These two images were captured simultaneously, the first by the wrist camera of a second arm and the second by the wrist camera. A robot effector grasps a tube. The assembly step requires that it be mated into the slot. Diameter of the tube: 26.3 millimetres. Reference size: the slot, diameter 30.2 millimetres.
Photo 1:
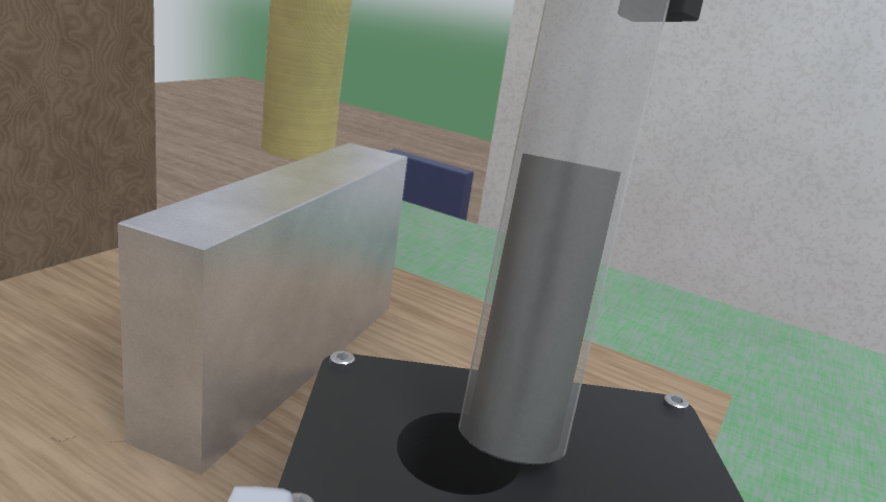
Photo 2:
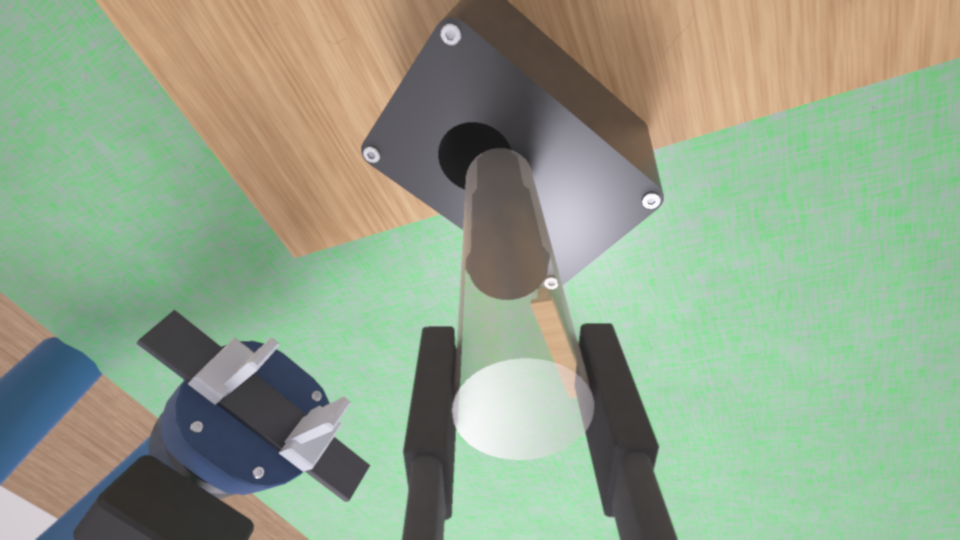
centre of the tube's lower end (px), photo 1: (511, 440)
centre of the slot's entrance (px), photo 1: (459, 450)
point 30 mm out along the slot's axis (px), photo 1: (478, 341)
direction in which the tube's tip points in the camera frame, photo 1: [-0.19, 0.97, 0.15]
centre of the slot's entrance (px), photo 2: (475, 158)
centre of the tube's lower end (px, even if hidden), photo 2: (499, 180)
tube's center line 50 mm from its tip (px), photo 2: (505, 238)
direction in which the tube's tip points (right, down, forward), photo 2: [0.00, -0.51, 0.86]
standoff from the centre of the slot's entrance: 4 mm
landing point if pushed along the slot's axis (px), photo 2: (500, 175)
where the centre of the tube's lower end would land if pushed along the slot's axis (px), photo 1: (508, 453)
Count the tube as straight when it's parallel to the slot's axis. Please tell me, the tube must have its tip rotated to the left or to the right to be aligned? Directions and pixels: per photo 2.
To the right.
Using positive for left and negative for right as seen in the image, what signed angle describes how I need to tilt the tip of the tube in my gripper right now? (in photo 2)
-6.9°
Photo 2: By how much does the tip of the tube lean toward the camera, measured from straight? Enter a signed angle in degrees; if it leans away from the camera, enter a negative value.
-10.6°
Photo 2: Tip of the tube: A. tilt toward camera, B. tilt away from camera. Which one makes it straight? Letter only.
A
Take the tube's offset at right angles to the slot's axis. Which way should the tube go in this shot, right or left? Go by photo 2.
It should go left.
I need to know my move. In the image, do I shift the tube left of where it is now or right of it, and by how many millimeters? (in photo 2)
Left of it, 12 mm
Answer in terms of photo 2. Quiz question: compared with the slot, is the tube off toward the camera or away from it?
Away from it
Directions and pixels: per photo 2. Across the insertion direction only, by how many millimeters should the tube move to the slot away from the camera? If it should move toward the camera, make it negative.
-3 mm
